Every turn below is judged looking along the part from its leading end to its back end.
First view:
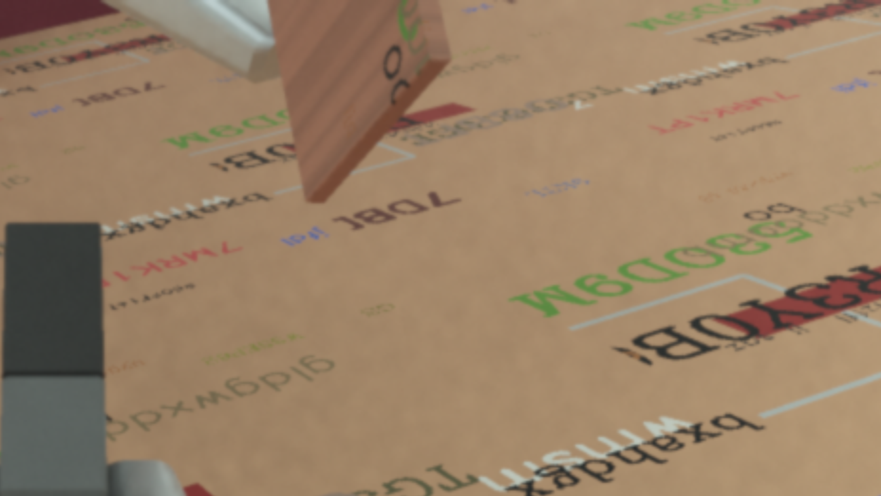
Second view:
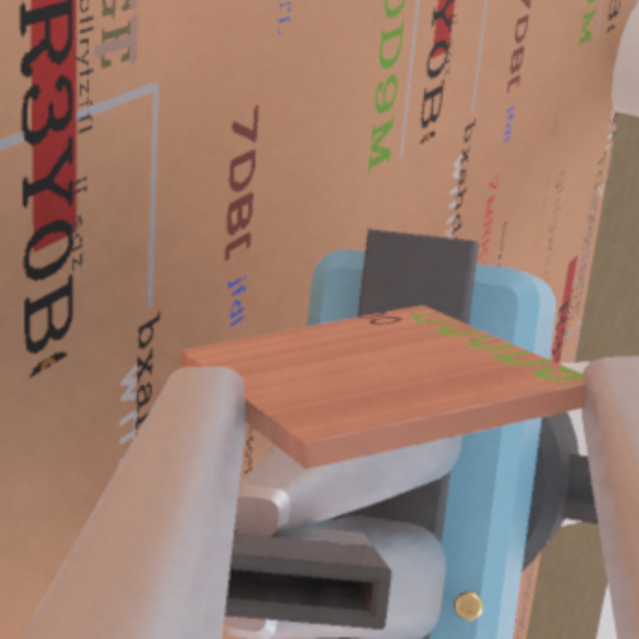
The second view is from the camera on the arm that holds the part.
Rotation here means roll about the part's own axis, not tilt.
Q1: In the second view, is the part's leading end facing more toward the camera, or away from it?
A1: Away
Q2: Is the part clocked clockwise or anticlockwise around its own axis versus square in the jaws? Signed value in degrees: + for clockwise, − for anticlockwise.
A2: 4
